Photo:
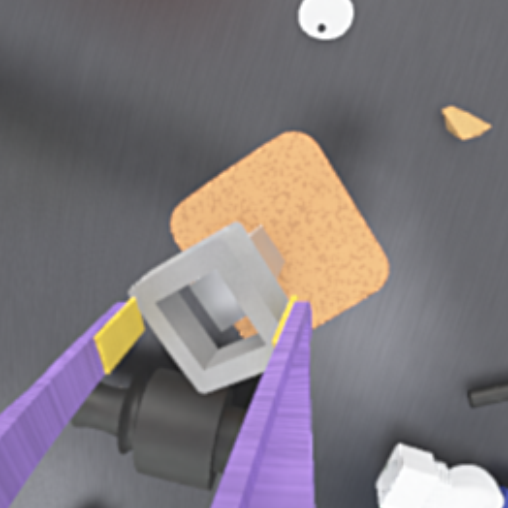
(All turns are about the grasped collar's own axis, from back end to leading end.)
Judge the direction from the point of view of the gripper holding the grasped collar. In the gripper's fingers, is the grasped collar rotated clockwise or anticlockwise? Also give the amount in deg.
26° anticlockwise
